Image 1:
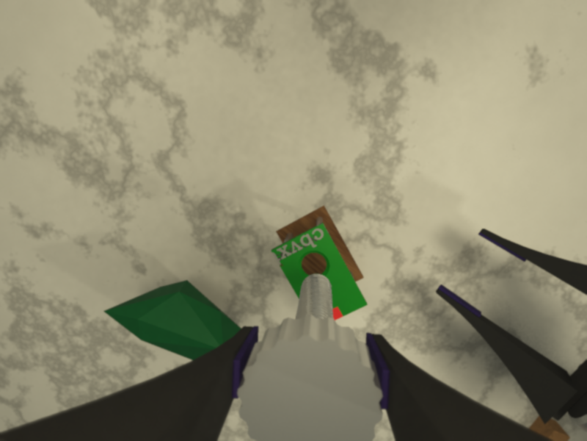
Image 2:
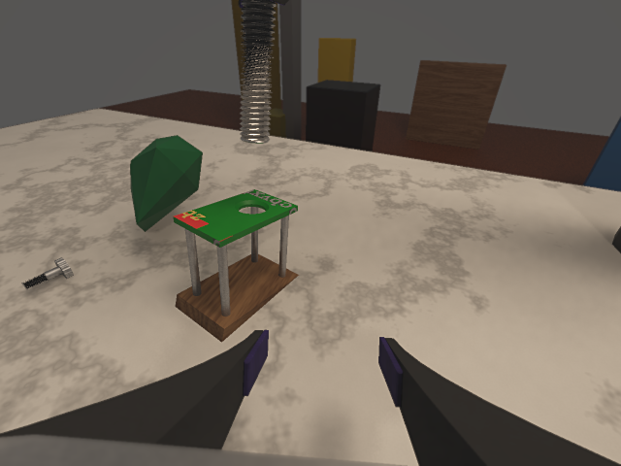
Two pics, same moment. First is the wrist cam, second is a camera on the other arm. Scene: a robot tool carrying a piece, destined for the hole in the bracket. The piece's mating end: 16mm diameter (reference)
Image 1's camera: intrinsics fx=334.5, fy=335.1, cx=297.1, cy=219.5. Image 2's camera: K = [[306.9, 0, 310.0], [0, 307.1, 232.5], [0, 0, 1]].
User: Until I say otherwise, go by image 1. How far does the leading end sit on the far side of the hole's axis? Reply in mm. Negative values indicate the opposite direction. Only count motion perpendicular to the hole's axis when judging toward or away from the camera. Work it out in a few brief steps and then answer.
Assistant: Image 1: leading end at [316, 287], hole at [313, 265]
Image 2: leading end at [254, 140], hole at [252, 206]
Let g be the gap along the axis, d the offset away from image 1's camera, and s the offset to the right in image 1
s ≈ 2.2 mm
In image 1 it looks 11.2 mm out along the axis: 0.31 g + 0.95 d - 0.02 s = 11.2
In image 2 it looks 35.3 mm out along the axis: 0.91 g - 0.09 d - 0.4 s = 35.3
Solving: g = 39.6 mm, d = -1.1 mm
Answer: -1.1
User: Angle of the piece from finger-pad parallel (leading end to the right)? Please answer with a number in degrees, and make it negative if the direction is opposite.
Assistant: 1
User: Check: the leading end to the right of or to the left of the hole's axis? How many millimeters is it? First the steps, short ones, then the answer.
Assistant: Leading end at [316, 287], hole at [313, 265]
Gap along the axis ≈ 39.5 mm
Pushed straight in, it lands at [317, 264]
Its miss has a component of 3.4 px to the right
Scale that way ≈ 1.56 px/mm
Offset = 3.4 / 1.56 = 2.2 mm
Answer: Right, 2.2 mm
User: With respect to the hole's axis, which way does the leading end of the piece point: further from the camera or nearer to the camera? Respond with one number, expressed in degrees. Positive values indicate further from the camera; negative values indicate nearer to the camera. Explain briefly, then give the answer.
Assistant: If it were straight, the piece would be seen about 22° from end-on
It's seen about 20° from end-on
Its rear end leans 22 - 20 = 2° nearer to the camera, so its leading end points further from the camera
Answer: 2
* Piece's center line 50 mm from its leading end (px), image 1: [313, 333]
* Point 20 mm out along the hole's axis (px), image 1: [313, 276]
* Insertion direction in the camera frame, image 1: [0.07, -0.18, 0.98]
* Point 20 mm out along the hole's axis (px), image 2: [251, 174]
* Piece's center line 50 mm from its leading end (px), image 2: [257, 30]
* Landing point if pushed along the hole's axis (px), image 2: [254, 208]
